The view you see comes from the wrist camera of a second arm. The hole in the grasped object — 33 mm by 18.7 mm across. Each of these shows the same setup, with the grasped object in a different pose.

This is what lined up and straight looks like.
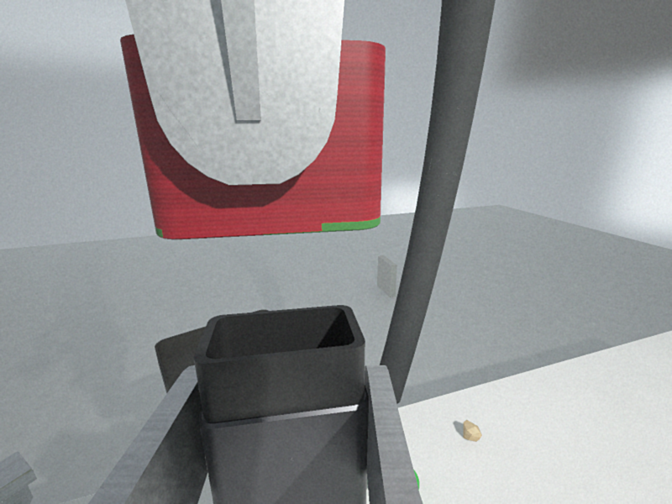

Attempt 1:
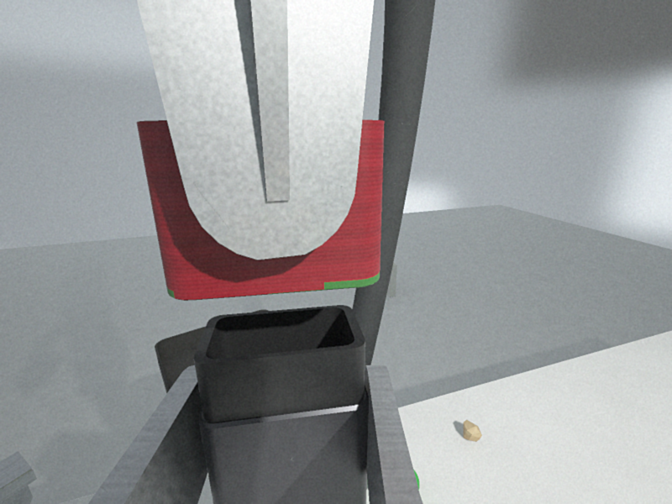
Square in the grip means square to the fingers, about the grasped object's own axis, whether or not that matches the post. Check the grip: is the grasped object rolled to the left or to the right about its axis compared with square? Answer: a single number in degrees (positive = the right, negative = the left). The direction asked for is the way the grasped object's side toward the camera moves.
-9

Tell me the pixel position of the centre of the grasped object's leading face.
(278, 270)

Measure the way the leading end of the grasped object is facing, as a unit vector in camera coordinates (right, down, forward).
[0.01, 0.95, 0.31]

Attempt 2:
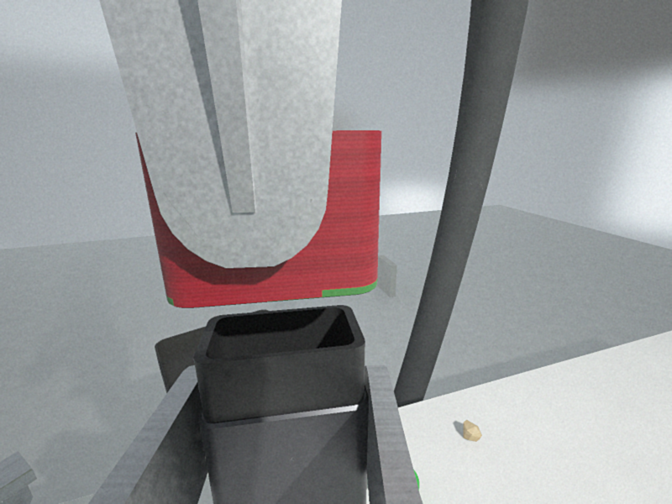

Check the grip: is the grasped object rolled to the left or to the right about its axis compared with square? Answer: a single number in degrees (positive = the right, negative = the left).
5

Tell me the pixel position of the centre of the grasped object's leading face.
(277, 276)

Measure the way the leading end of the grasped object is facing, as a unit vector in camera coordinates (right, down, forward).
[0.01, 0.95, 0.32]

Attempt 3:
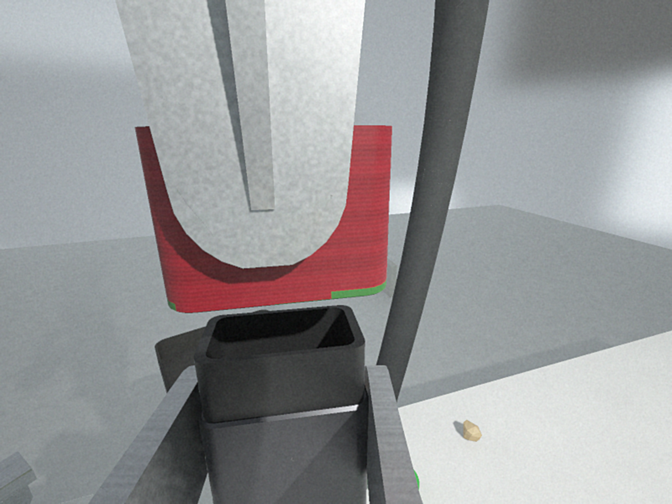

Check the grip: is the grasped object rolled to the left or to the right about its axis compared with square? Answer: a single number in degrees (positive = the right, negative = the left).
1

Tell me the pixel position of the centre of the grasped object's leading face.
(281, 278)

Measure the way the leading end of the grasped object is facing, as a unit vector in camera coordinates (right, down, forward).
[0.01, 0.95, 0.32]

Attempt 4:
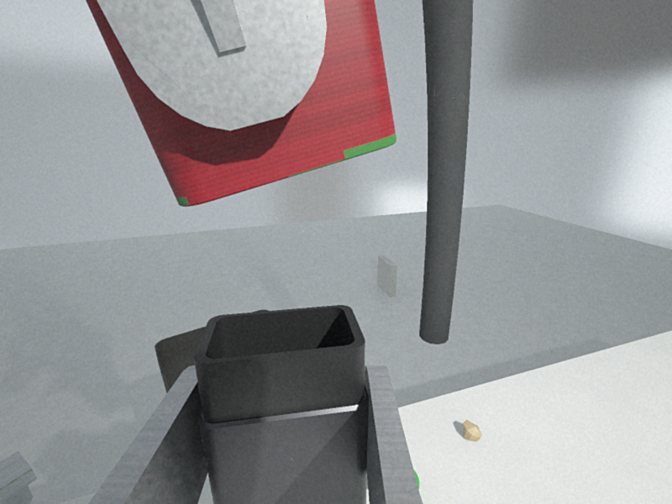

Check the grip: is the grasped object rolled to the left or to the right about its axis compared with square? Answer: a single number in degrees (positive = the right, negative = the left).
8

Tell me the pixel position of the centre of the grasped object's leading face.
(286, 166)

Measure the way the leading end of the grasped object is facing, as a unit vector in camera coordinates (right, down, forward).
[0.23, 0.88, 0.41]

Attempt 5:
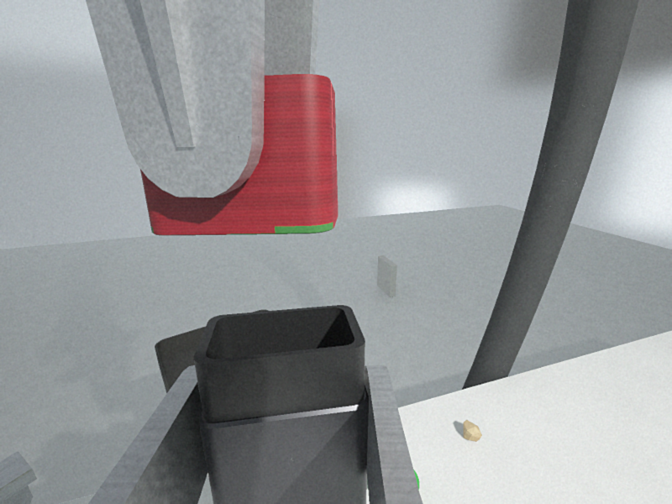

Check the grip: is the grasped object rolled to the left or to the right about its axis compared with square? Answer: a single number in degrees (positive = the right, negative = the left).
8

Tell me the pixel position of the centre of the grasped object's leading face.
(253, 223)

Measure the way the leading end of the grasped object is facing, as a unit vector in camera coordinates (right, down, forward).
[0.03, 0.96, 0.28]

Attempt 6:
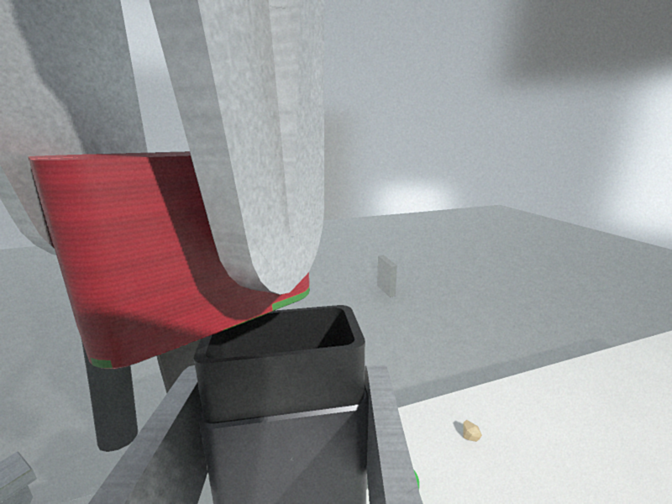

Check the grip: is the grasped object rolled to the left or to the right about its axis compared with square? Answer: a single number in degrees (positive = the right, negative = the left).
-27

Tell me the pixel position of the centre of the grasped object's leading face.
(204, 304)

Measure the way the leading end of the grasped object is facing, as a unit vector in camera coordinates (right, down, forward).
[0.01, 0.95, 0.32]

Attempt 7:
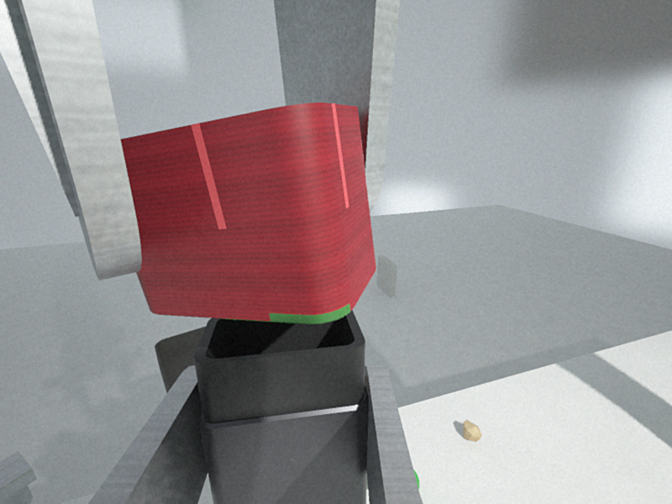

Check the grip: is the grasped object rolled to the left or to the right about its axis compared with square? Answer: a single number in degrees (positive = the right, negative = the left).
31

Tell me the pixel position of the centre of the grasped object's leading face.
(266, 286)

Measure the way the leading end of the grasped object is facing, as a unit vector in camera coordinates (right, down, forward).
[0.14, 0.94, 0.32]
